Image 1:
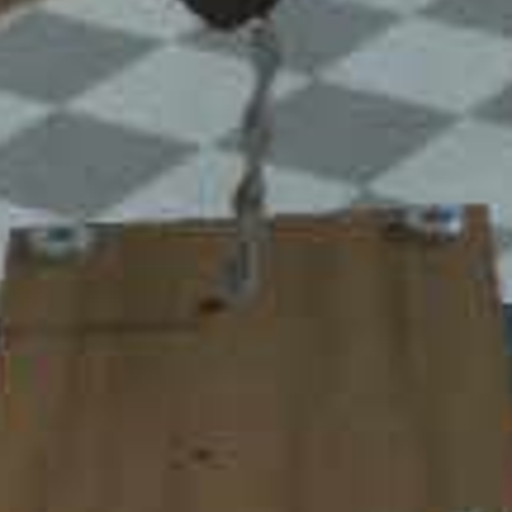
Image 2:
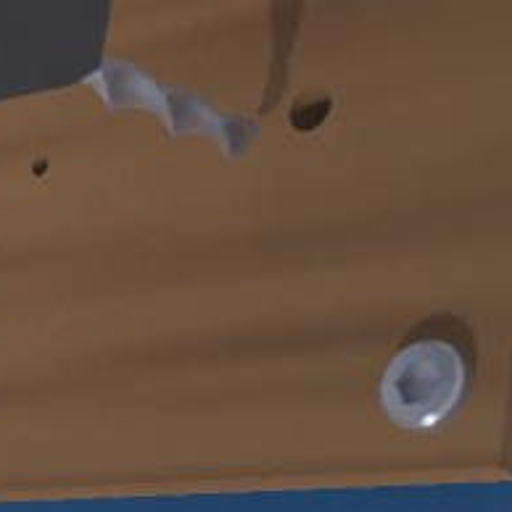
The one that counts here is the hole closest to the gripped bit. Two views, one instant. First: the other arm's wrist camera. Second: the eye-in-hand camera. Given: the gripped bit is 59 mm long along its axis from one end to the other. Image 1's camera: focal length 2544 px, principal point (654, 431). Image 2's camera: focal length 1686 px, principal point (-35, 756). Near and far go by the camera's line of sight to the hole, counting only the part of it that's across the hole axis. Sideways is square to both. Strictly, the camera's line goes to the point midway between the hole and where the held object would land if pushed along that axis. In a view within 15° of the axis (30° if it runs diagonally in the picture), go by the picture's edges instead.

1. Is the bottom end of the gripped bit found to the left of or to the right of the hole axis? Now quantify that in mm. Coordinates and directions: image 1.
right, 3 mm
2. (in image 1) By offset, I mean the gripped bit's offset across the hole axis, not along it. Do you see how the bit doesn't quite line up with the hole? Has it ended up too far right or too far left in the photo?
It's ended up too far right.
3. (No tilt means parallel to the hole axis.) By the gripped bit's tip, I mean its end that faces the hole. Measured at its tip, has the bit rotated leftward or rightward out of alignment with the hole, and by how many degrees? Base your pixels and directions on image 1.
Leftward, 10°
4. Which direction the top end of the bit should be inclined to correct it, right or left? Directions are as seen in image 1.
It should be inclined to the left.
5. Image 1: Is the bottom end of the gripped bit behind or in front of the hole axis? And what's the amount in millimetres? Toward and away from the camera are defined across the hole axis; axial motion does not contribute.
in front, 3 mm
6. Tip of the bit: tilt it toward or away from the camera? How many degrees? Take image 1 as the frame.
Away, 2°
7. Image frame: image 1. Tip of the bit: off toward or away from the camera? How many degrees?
Toward, 2°
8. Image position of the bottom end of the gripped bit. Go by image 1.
(238, 293)
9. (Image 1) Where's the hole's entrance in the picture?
(207, 306)
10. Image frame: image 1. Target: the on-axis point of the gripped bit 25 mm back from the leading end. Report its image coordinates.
(268, 40)
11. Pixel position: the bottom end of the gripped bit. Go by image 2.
(243, 141)
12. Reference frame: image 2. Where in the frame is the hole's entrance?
(310, 108)
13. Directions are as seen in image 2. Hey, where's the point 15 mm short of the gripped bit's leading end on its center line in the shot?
(128, 89)
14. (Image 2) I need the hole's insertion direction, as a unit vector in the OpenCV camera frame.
[0.65, 0.13, 0.75]
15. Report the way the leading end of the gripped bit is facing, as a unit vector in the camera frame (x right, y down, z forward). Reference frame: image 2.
[0.63, -0.06, 0.77]
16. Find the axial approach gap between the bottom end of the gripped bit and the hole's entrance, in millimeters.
3 mm
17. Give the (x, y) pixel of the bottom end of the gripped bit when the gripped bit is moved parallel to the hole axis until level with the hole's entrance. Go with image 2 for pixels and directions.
(266, 158)
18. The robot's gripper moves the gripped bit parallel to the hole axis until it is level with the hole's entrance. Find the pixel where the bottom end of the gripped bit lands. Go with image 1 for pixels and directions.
(241, 322)
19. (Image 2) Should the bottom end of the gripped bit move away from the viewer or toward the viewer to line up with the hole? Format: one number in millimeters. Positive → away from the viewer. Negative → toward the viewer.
-1
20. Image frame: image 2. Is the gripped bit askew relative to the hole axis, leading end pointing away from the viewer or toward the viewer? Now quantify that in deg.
away, 9°
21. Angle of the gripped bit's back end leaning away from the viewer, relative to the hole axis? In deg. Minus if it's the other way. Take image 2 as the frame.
-9
